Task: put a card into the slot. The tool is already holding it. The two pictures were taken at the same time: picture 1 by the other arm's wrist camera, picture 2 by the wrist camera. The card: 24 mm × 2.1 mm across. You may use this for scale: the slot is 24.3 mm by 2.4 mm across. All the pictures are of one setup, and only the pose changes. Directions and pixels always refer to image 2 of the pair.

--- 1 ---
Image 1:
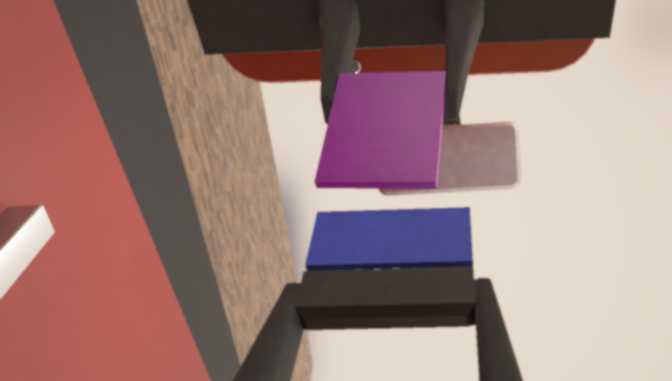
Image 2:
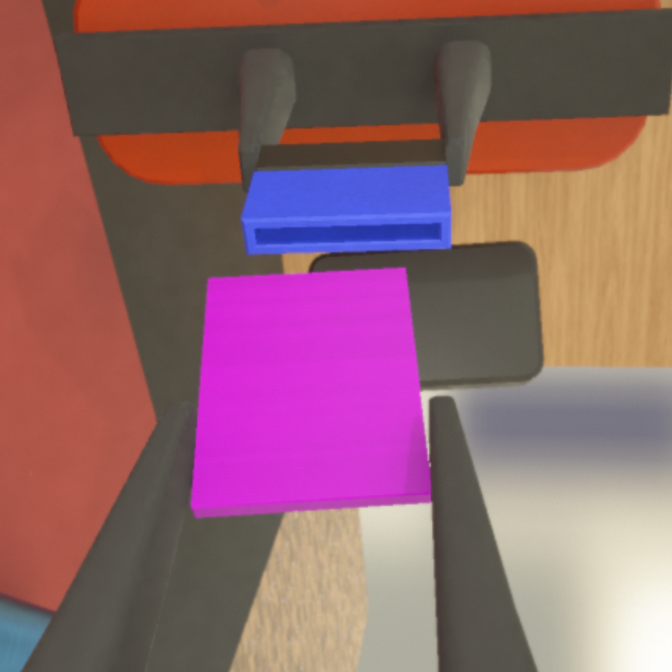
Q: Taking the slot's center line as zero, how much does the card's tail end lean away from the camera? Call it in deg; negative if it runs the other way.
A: 11.6

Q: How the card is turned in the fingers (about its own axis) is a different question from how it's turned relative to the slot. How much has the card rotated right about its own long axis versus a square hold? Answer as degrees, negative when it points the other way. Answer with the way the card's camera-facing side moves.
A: 2.1

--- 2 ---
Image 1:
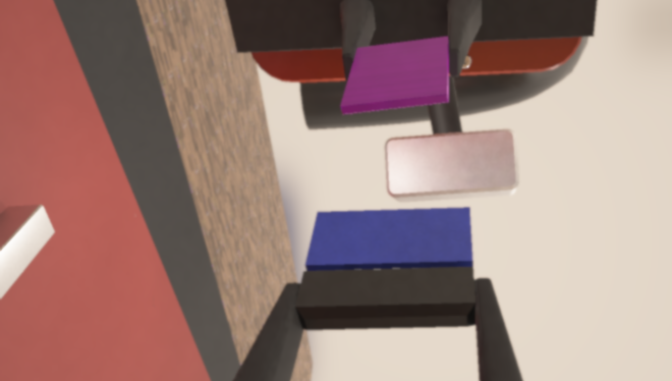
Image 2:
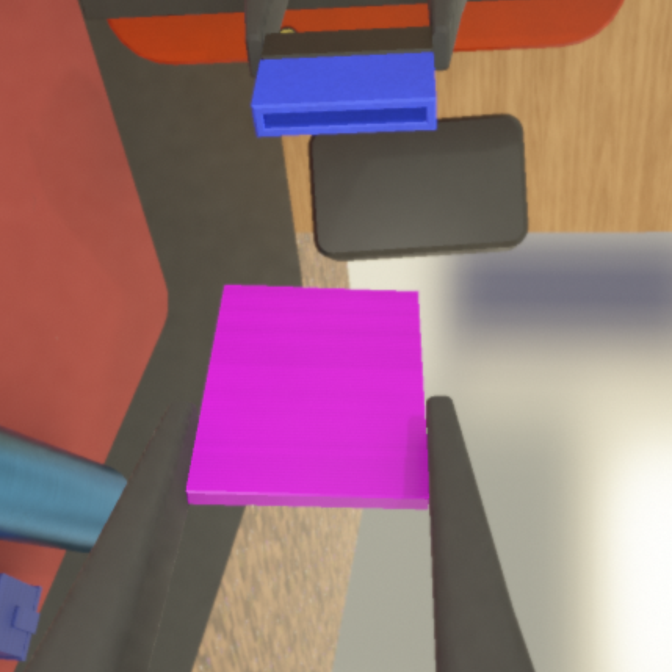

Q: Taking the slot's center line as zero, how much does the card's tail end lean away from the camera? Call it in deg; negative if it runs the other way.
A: -2.5

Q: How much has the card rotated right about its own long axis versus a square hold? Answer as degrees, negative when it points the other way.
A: 5.0

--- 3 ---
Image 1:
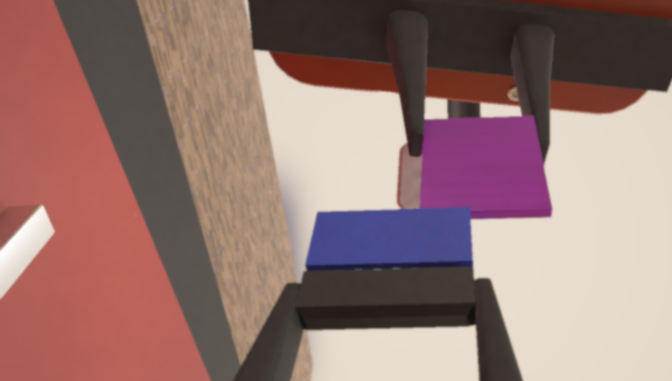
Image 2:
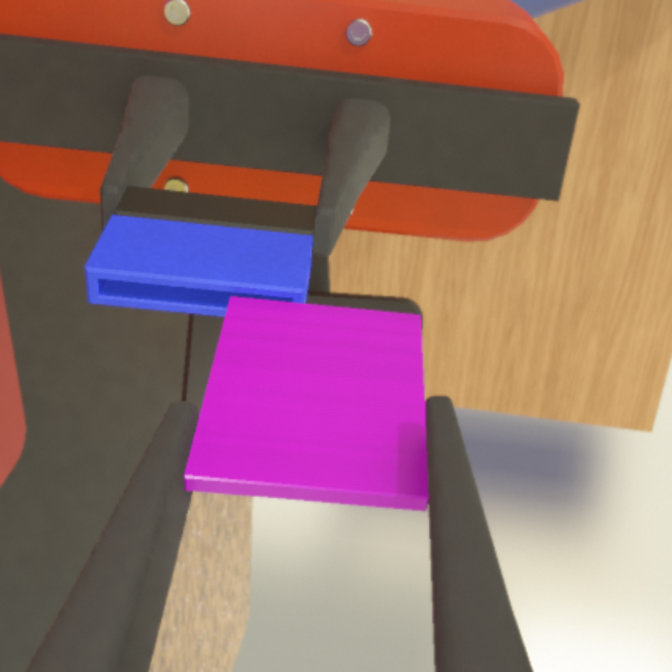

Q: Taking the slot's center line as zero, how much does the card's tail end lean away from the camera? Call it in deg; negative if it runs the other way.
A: -0.3

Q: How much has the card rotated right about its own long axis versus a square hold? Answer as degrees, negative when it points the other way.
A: 8.8

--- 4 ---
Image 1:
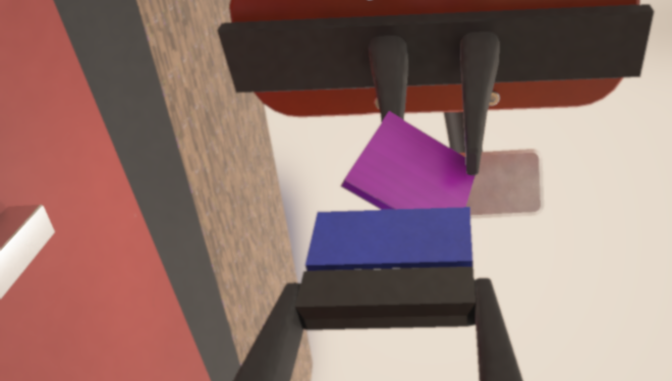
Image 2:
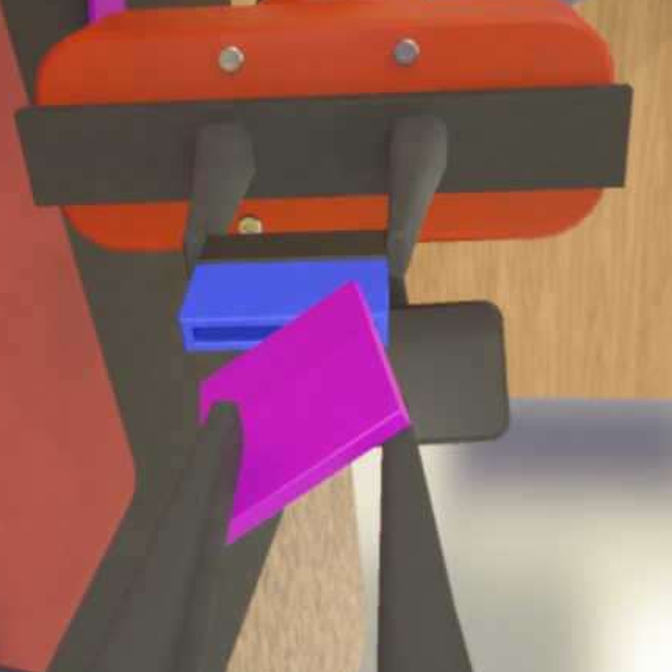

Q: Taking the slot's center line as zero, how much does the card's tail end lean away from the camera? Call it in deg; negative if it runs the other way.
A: -10.8

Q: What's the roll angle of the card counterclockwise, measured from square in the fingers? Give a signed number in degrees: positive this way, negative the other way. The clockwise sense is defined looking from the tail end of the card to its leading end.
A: 31.3

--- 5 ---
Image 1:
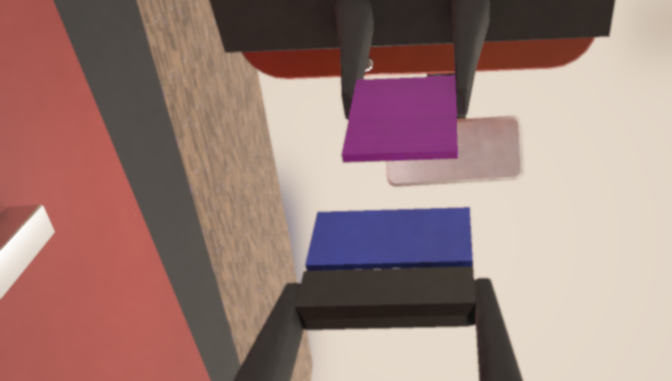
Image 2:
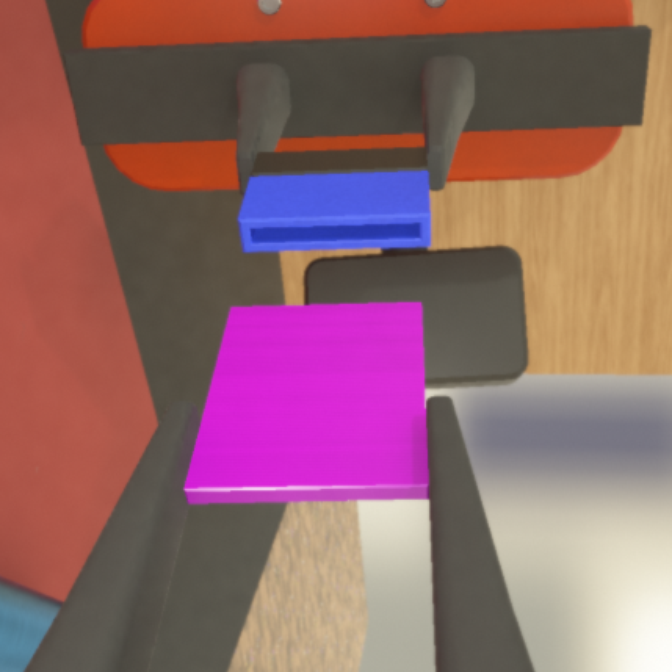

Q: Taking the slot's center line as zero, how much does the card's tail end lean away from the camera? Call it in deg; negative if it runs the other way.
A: 0.0

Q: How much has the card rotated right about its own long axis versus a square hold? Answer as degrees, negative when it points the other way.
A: 0.0

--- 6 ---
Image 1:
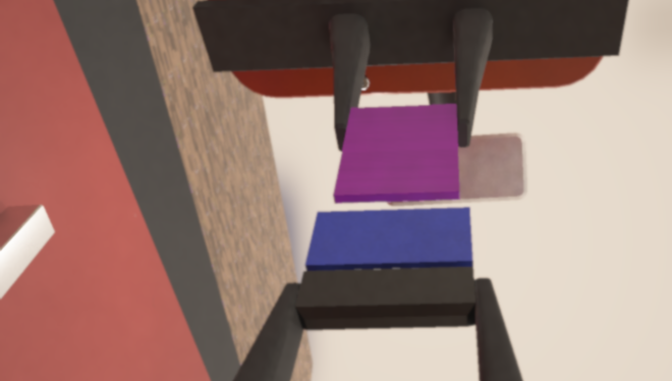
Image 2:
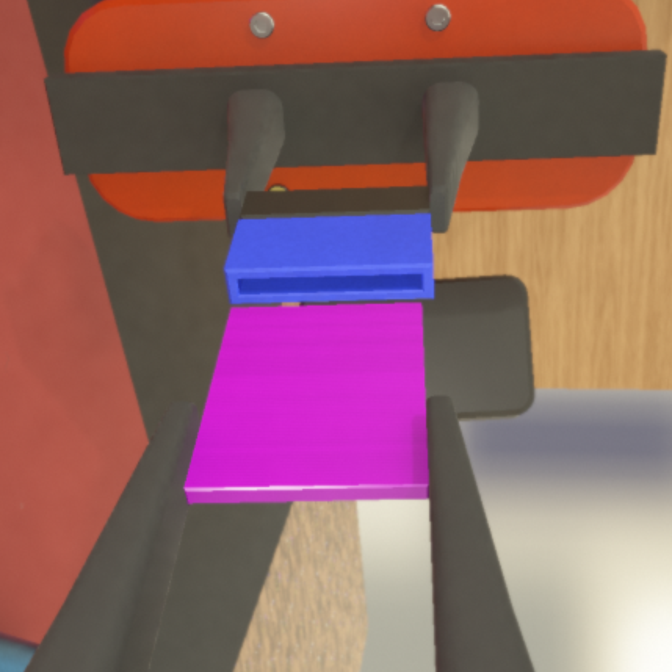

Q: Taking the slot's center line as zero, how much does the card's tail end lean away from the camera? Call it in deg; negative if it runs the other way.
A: 0.0

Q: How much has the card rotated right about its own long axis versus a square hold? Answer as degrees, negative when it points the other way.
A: 0.0
